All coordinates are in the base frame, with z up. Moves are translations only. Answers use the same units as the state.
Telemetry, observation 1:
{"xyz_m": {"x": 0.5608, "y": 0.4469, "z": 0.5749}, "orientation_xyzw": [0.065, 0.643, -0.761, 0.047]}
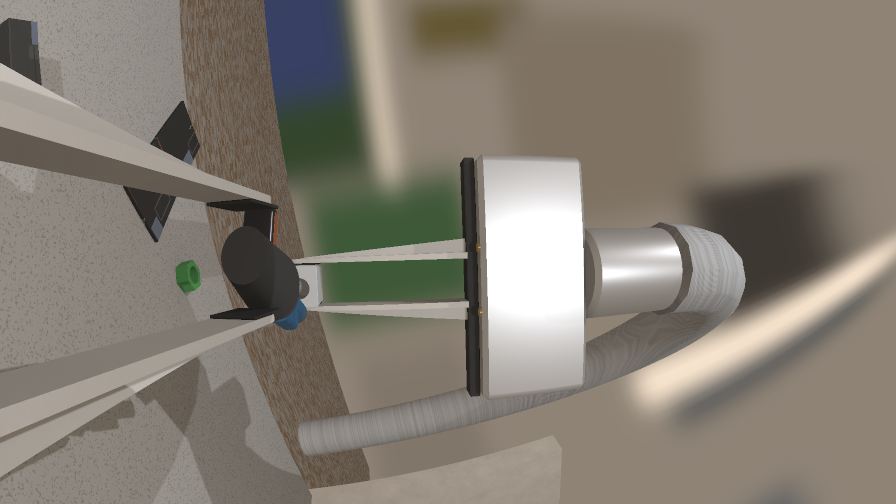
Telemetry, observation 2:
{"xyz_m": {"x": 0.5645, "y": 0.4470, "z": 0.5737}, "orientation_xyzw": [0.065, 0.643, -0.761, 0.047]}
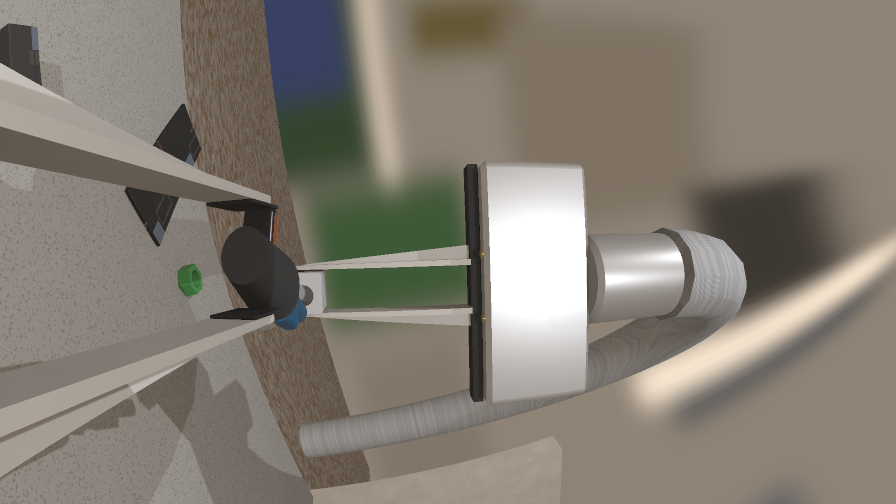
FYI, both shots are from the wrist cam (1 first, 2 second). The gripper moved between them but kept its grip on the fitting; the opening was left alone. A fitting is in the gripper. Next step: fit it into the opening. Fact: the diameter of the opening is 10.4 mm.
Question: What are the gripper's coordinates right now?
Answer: {"x": 0.5645, "y": 0.4470, "z": 0.5737}

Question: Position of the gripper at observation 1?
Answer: {"x": 0.5608, "y": 0.4469, "z": 0.5749}
